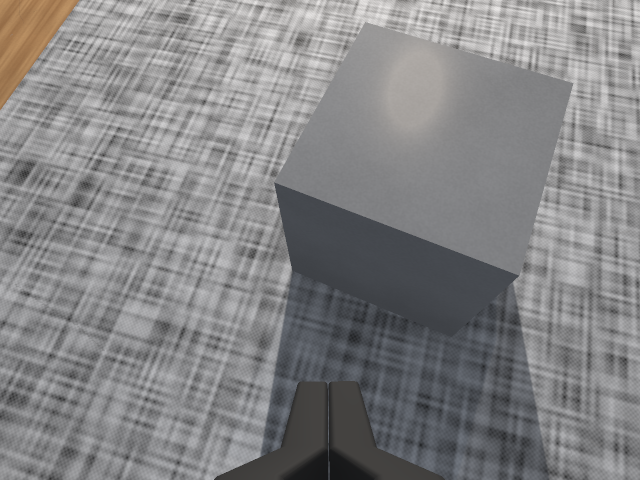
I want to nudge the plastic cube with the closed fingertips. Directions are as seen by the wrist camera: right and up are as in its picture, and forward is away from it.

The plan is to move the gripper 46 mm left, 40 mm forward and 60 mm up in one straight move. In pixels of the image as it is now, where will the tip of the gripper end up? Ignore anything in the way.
(186, 188)

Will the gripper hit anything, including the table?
No.

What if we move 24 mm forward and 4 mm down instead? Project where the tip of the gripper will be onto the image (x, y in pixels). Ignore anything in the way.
(326, 398)

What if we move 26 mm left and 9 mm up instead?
(219, 378)
